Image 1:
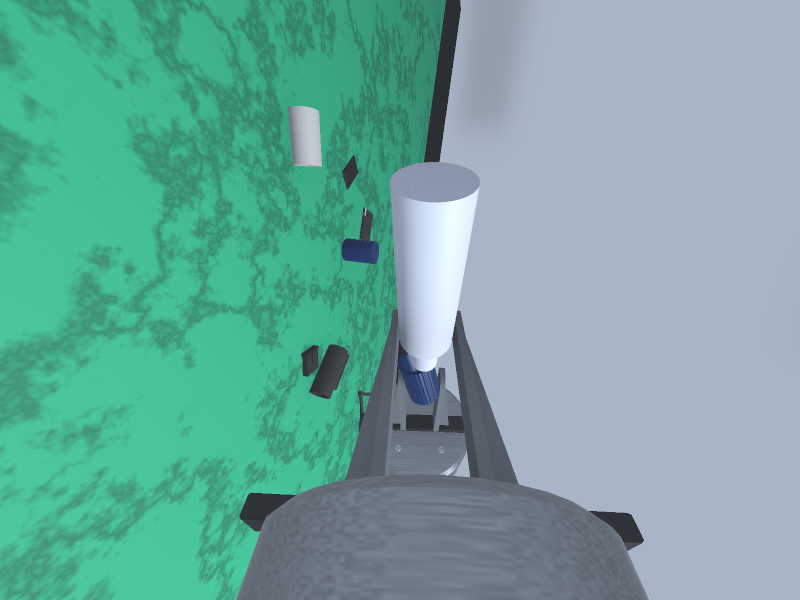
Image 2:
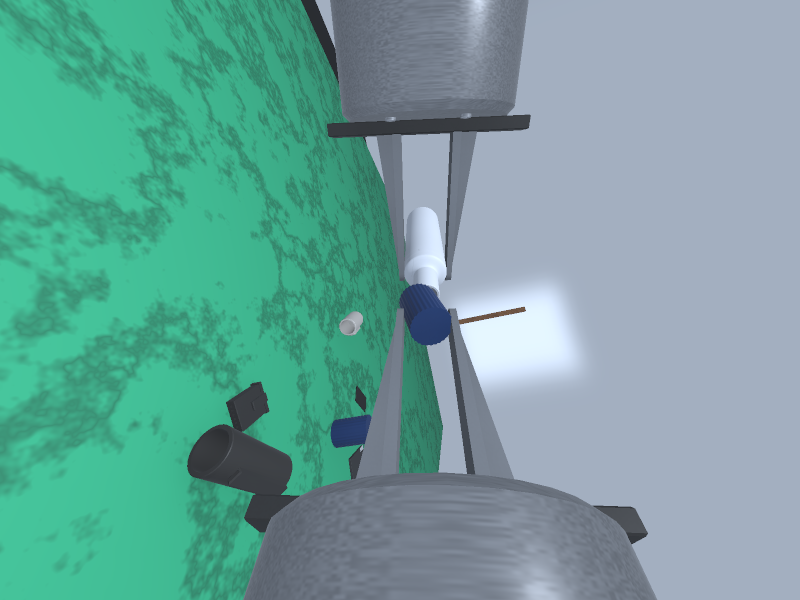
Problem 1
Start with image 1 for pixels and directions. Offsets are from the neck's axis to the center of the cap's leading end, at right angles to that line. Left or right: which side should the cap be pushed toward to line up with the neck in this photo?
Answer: right
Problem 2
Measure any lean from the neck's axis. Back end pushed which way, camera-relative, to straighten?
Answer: Away from the camera.
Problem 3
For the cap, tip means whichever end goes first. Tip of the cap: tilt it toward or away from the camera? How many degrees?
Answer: Toward, 12°
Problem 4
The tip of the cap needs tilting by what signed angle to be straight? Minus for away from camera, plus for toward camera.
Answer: +12°
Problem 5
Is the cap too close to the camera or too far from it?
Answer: Too far
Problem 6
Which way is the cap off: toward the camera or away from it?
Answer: Away from the camera, 1.1 mm.
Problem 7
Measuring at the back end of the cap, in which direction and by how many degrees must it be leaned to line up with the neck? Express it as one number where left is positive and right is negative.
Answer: +13°
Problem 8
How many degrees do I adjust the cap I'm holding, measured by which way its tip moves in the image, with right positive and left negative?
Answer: 13°
